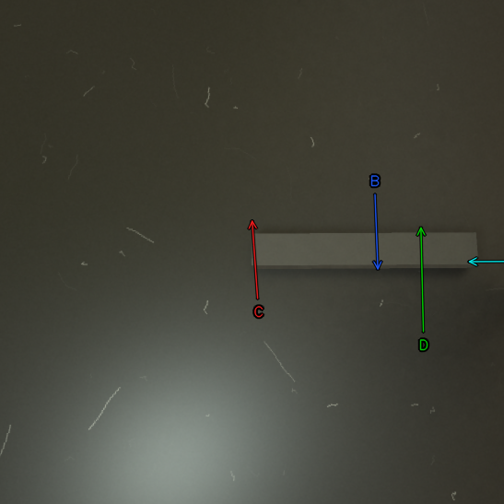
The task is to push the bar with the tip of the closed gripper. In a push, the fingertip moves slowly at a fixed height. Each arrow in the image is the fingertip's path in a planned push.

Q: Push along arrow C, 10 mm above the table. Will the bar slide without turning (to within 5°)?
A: No.
